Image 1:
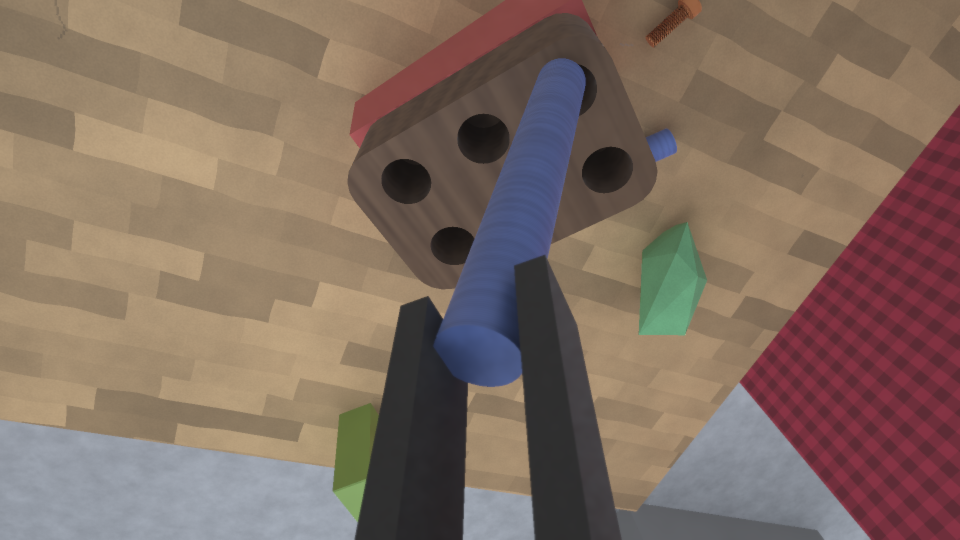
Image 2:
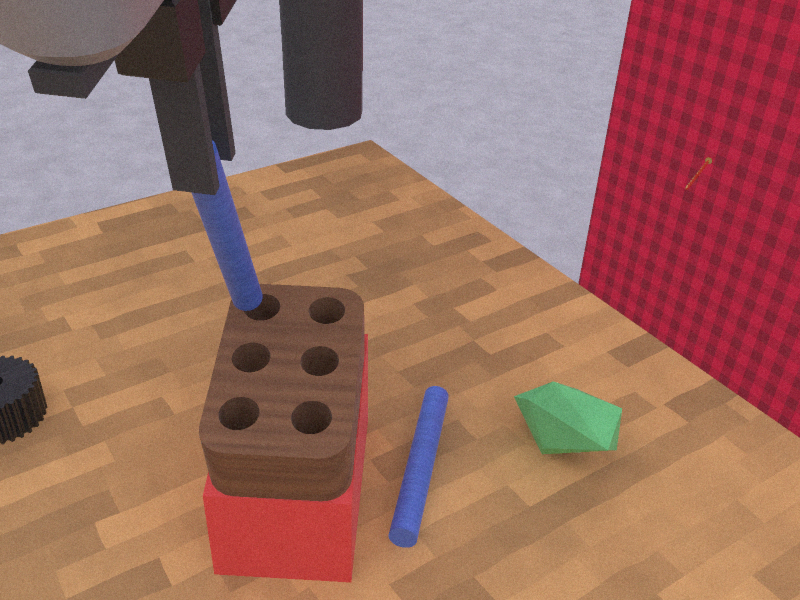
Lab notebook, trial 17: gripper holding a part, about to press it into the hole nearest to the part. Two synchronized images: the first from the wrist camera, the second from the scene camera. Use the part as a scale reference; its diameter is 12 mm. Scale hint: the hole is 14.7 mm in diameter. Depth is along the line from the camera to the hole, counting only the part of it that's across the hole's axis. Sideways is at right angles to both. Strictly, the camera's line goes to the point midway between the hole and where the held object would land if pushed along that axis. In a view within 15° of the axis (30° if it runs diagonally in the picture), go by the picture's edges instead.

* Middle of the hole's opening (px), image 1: x=569, y=92
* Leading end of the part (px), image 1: x=561, y=82
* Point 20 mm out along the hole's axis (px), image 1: x=579, y=119
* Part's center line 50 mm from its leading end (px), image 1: x=528, y=190
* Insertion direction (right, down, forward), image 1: [0.01, -0.59, 0.81]
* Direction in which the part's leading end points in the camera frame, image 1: [0.23, -0.65, 0.73]
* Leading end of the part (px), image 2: x=247, y=297
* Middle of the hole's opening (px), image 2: x=261, y=307
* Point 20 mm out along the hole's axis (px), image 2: x=257, y=271
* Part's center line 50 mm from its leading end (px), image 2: x=222, y=225
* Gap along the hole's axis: 6 mm
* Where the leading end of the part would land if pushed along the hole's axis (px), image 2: x=248, y=307
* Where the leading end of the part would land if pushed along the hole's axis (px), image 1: x=558, y=75
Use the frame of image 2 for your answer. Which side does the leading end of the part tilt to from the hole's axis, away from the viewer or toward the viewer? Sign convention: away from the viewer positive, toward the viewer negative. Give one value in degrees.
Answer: 13
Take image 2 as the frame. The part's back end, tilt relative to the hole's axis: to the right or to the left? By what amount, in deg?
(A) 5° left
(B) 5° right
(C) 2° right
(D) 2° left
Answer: A
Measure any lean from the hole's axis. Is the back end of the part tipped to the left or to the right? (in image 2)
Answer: left
